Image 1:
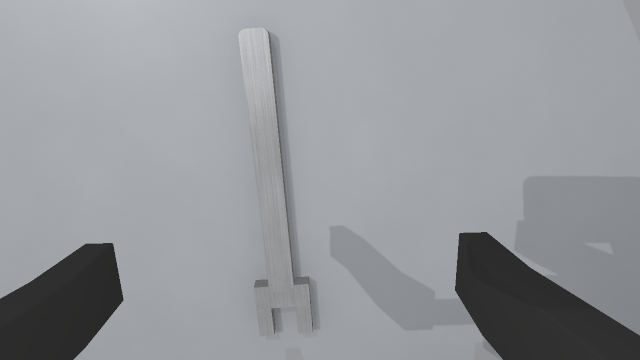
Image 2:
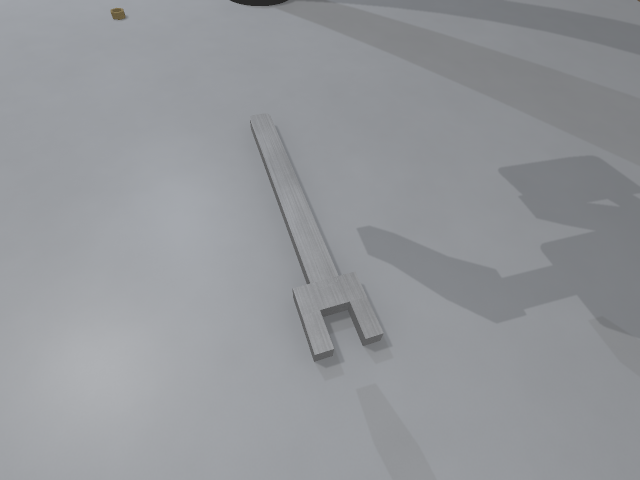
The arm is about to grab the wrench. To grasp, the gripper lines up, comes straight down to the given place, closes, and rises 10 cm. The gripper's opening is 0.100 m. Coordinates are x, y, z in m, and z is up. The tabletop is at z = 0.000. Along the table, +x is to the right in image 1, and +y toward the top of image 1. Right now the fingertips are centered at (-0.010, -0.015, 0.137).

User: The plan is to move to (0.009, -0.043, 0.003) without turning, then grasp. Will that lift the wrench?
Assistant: Yes.

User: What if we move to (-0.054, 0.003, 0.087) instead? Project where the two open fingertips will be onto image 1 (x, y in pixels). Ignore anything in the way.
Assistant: (59, 169) and (310, 162)
